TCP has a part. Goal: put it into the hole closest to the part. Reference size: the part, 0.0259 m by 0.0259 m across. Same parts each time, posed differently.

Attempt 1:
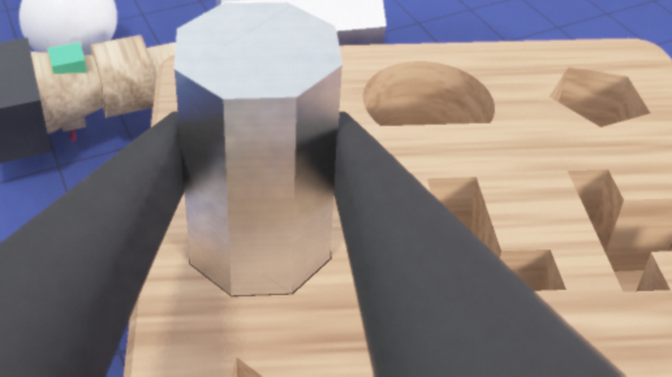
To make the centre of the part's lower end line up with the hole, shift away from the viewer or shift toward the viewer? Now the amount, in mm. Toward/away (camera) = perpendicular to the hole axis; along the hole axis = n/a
0 mm
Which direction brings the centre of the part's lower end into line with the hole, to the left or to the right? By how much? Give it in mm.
0 mm
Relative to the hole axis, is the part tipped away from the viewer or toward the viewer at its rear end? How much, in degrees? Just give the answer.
0 degrees
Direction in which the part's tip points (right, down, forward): [-0.01, 0.81, 0.59]
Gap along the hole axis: 0 mm

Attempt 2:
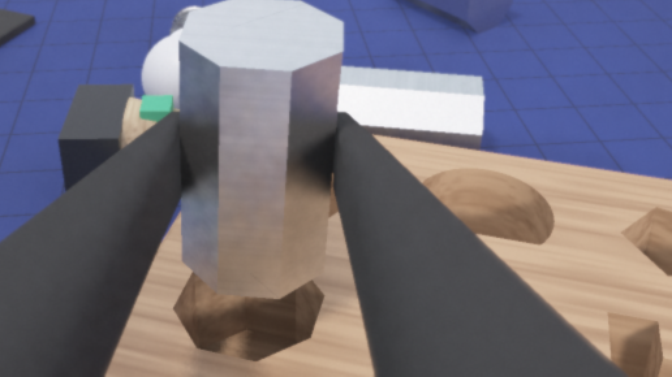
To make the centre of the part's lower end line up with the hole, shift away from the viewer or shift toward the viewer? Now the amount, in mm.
4 mm toward
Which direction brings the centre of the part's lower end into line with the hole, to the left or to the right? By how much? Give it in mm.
1 mm left
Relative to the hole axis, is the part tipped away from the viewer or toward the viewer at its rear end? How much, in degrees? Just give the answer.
0 degrees
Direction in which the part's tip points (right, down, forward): [-0.04, 0.89, 0.46]
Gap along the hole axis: 10 mm

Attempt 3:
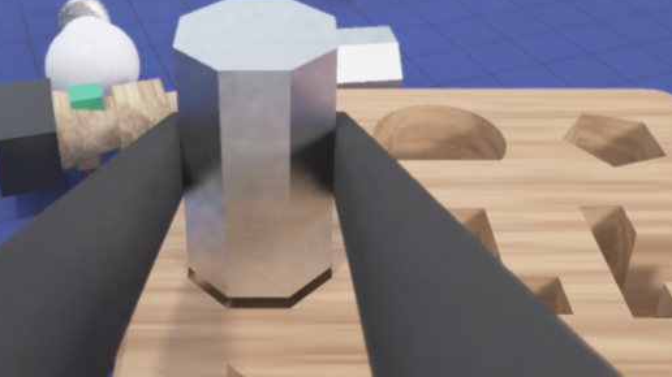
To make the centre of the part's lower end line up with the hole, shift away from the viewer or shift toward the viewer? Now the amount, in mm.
0 mm
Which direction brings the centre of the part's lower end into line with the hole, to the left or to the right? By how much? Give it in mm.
0 mm
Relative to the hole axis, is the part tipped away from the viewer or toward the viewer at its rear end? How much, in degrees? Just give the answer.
0 degrees
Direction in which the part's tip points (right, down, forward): [0.00, 0.88, 0.47]
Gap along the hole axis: 2 mm

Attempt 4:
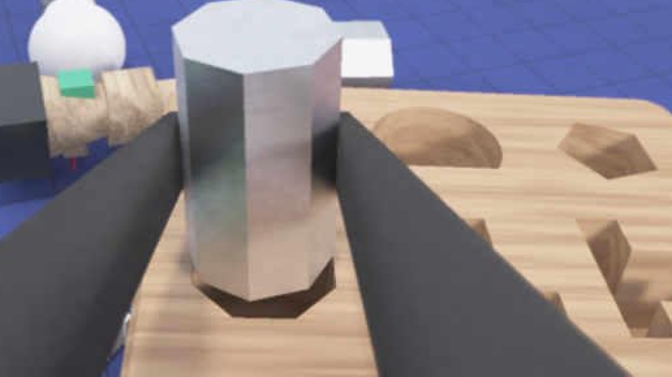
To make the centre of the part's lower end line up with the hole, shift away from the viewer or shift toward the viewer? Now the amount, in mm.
2 mm toward
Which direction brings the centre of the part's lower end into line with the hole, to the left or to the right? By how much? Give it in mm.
1 mm right
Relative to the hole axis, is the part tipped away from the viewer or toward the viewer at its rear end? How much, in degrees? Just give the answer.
2 degrees away
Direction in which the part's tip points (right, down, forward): [0.00, 0.88, 0.47]
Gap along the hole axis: 3 mm

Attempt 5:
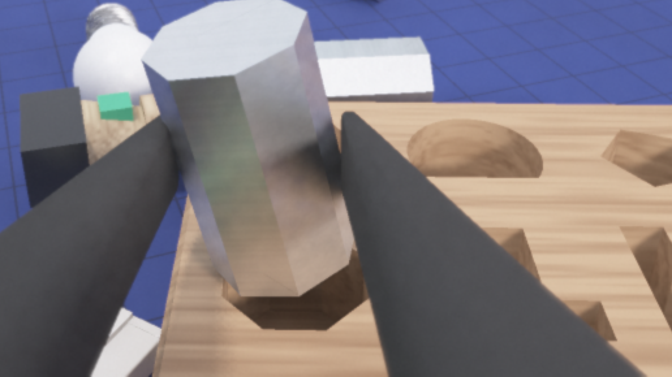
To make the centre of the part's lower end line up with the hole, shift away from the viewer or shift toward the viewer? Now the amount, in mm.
4 mm toward
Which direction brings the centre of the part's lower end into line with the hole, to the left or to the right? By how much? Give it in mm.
2 mm right
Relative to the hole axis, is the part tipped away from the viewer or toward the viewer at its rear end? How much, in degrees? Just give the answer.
0 degrees
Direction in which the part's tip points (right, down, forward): [0.22, 0.86, 0.46]
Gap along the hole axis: 4 mm
